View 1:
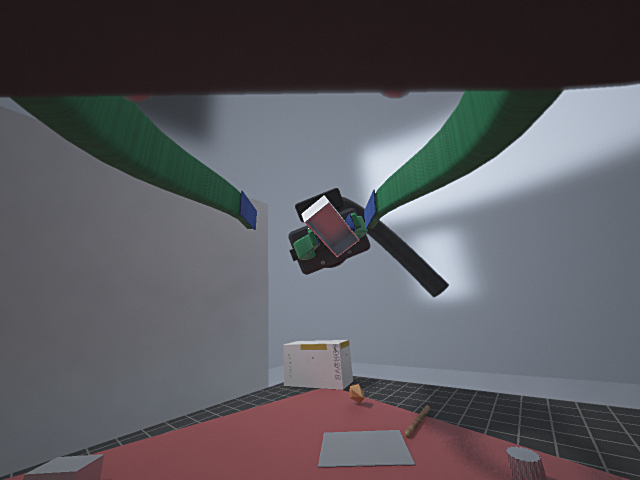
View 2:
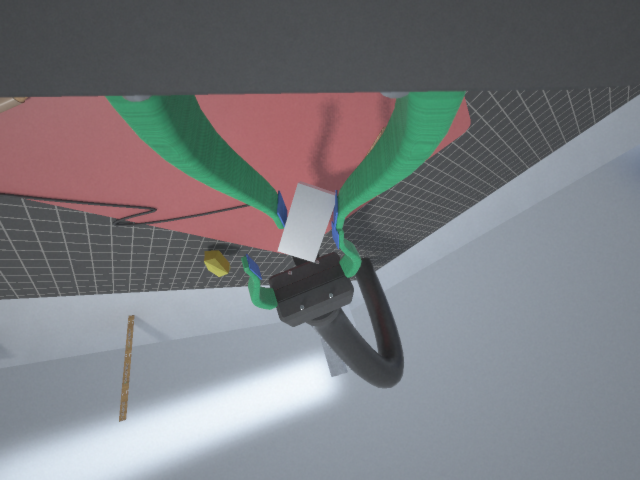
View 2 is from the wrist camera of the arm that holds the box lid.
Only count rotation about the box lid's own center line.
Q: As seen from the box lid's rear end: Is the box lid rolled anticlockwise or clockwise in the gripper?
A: Clockwise

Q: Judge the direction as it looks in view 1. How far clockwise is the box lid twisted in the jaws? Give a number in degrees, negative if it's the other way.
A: -19.1

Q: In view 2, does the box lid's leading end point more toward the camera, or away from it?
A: Away

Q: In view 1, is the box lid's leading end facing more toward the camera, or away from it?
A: Toward
